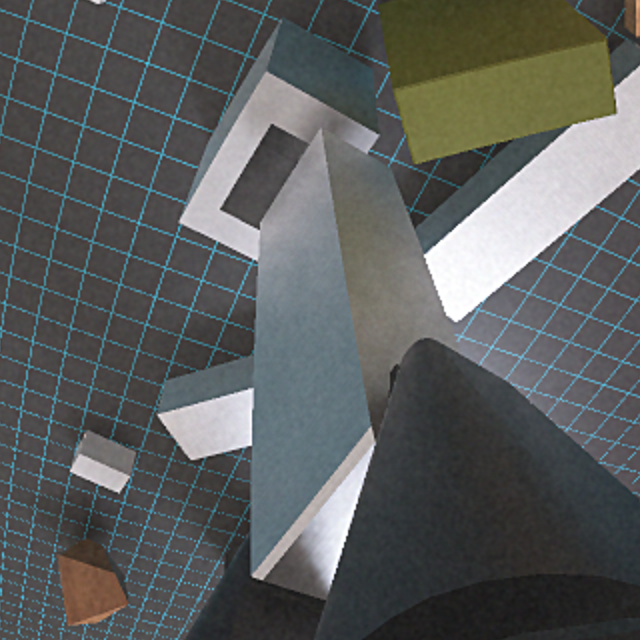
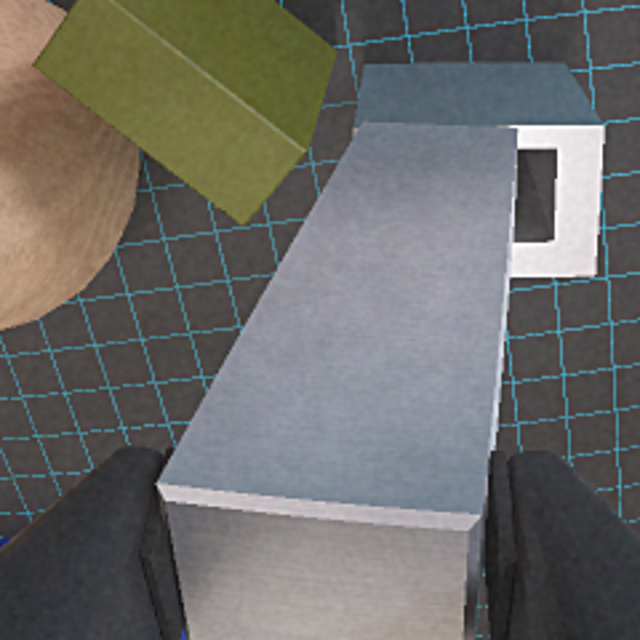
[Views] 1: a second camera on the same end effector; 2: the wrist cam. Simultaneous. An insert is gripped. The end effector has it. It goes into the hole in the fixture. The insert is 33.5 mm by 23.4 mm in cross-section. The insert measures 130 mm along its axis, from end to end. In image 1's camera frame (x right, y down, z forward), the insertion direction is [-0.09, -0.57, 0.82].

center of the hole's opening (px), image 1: (278, 185)
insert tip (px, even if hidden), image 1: (324, 193)
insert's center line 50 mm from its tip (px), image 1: (336, 274)
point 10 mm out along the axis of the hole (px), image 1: (276, 201)
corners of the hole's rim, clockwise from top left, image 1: (271, 123), (340, 161), (285, 243), (219, 209)
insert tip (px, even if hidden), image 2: (439, 174)
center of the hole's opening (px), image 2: (484, 196)
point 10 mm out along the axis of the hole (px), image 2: (487, 212)
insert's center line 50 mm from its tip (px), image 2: (411, 271)
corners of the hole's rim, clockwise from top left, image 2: (411, 149), (557, 147), (553, 241), (413, 244)
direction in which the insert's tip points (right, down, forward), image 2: [0.13, -0.41, 0.90]
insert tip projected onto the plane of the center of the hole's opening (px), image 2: (438, 155)
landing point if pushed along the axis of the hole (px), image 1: (325, 174)
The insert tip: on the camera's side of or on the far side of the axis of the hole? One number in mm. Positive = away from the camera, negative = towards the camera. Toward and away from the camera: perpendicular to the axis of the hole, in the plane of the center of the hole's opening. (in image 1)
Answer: -5
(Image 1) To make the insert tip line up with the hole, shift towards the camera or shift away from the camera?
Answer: away
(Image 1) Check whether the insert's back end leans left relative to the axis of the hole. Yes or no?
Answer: no
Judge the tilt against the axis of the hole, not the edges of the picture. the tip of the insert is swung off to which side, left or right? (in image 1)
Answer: left
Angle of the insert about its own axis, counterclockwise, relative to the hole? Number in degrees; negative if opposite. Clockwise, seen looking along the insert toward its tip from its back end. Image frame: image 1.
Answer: -1
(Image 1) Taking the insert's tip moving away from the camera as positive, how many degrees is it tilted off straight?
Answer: 7°
